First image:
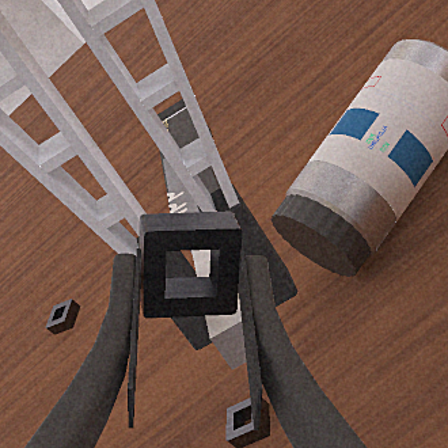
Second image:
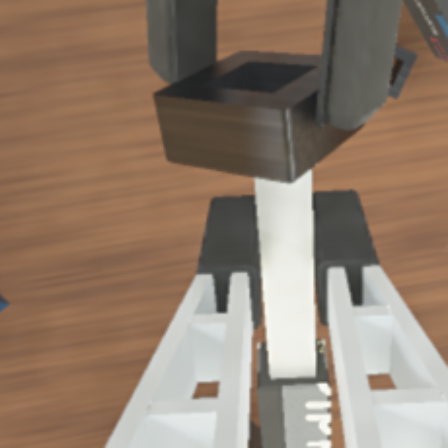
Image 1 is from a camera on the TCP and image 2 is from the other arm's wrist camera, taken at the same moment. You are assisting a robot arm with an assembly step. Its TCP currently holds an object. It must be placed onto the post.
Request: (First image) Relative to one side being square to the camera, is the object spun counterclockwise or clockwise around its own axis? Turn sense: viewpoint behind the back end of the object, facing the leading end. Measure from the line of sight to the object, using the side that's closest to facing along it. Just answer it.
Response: clockwise
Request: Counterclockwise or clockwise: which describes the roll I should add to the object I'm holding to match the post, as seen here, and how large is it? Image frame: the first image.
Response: Counterclockwise, 33°.
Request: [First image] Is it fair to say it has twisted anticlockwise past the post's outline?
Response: No
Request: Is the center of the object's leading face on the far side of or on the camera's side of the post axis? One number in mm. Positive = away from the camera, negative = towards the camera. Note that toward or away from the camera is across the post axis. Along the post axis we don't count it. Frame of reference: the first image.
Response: -24.7
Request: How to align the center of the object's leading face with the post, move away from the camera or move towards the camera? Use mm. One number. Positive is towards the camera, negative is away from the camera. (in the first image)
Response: -24.7
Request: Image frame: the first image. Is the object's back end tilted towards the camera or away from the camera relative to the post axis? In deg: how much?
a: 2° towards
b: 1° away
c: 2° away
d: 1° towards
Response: c
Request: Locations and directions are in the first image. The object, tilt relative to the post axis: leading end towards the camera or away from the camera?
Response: towards
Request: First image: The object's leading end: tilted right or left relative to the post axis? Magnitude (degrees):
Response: 4° left
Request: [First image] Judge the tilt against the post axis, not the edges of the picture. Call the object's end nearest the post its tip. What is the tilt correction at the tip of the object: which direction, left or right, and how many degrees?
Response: Right, 4°
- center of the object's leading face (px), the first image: (185, 254)
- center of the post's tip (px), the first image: (240, 343)
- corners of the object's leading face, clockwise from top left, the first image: (139, 213), (233, 210), (228, 294), (138, 297)
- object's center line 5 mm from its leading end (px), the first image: (189, 266)
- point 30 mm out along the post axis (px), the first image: (262, 427)
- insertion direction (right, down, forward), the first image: [-0.05, -0.44, 0.90]
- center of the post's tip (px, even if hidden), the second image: (278, 93)
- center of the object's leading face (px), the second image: (267, 143)
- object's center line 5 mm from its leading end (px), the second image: (263, 103)
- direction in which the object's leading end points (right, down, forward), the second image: [0.10, 0.82, 0.56]
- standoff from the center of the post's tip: 3.3 mm
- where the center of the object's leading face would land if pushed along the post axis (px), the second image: (269, 168)
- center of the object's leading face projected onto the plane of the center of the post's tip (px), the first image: (184, 247)
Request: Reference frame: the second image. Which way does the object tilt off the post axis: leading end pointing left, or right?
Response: right
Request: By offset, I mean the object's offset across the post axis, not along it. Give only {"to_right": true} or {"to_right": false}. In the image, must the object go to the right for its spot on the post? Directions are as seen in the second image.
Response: {"to_right": true}
